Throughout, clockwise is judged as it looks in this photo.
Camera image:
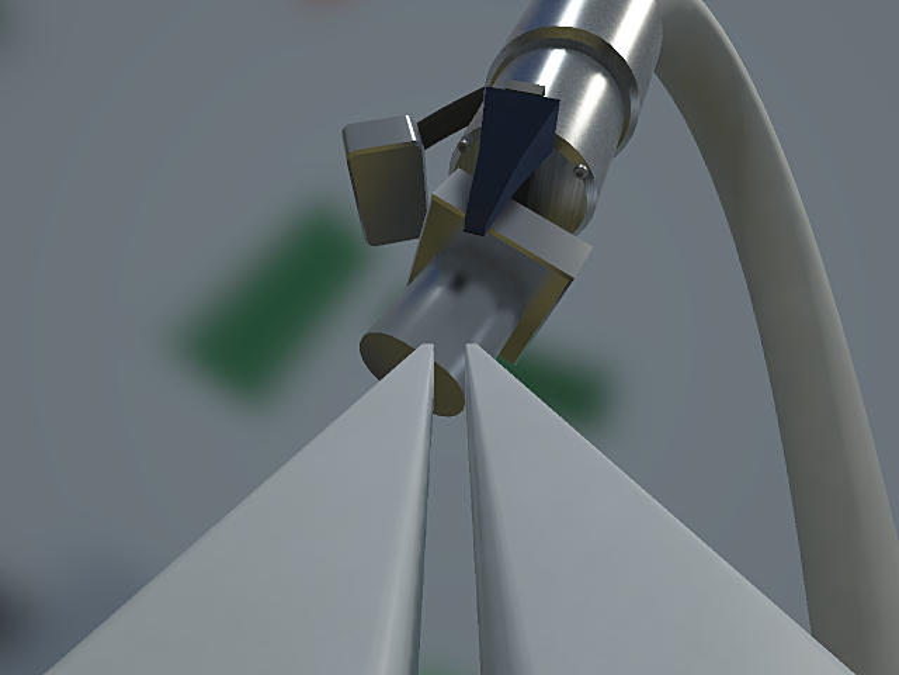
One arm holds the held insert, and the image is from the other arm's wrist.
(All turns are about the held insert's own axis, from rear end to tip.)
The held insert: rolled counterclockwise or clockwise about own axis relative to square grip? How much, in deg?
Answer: 13.8 degrees clockwise

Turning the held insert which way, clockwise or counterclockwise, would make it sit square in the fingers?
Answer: Counterclockwise
